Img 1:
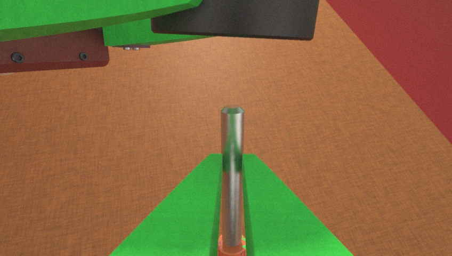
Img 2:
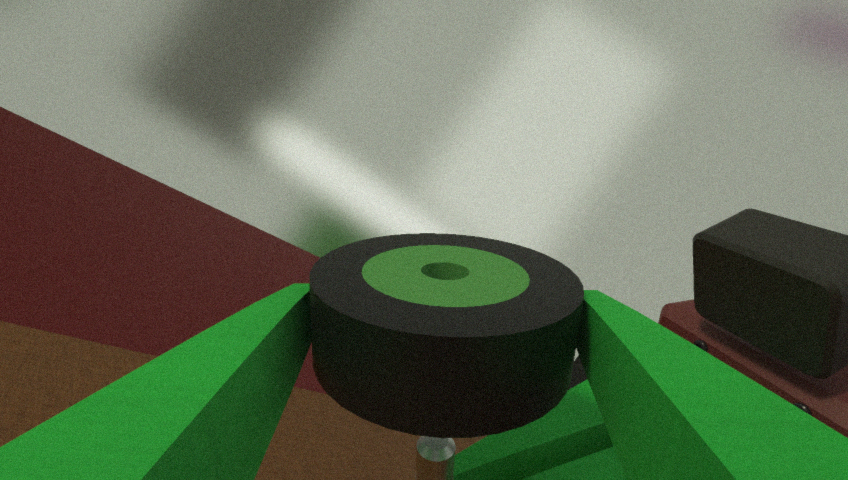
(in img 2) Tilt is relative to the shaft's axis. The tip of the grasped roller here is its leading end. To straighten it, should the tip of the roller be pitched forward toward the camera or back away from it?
The tip should be pitched back away from the camera.

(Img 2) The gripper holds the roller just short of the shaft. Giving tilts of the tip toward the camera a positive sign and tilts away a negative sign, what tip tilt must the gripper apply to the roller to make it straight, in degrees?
-3°

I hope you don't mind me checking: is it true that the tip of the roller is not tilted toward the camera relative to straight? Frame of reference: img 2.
No
